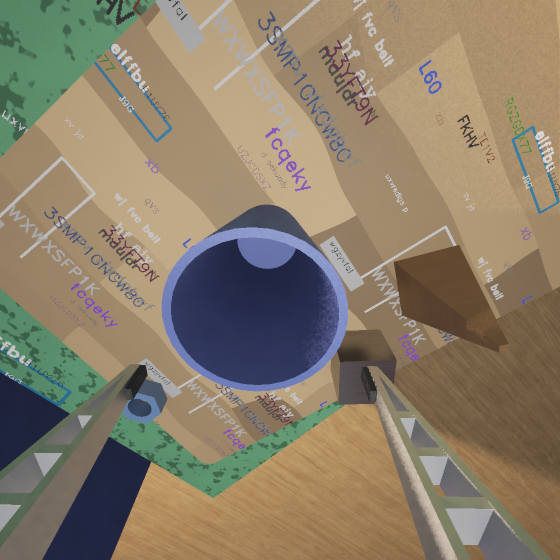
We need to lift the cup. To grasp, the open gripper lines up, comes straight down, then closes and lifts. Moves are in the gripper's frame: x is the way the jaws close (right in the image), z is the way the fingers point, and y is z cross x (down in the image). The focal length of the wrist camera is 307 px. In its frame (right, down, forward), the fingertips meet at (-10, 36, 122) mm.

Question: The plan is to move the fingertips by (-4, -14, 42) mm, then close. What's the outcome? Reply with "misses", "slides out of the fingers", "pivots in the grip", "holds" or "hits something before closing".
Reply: holds

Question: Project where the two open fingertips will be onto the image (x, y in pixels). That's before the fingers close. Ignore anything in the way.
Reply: (168, 292) and (336, 293)

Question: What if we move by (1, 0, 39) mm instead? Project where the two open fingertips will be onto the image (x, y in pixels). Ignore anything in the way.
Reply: (178, 320) and (344, 321)

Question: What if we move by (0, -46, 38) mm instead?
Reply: (164, 233) and (351, 235)

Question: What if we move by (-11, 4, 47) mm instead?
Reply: (162, 318) and (319, 319)

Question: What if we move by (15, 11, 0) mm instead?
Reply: (188, 391) and (394, 393)

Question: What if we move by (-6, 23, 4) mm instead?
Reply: (146, 404) and (340, 406)

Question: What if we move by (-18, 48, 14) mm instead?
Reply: (137, 427) and (306, 428)

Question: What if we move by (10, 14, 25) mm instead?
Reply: (192, 359) and (365, 360)
